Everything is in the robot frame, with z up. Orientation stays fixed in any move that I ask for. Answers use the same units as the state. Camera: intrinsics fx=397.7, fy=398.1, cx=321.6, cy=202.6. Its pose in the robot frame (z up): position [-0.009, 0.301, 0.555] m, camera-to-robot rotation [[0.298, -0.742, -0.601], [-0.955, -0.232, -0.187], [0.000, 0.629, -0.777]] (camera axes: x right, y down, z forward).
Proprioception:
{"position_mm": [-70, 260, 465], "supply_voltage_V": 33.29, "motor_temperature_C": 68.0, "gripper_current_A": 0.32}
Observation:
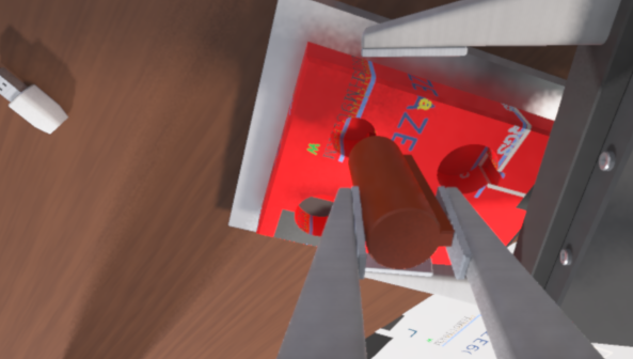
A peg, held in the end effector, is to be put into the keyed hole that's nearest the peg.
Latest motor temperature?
68.0 C
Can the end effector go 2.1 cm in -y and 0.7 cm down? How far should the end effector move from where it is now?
[0, -21, -7]
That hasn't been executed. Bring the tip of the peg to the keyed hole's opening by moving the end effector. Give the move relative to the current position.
[-10, 2, -30]
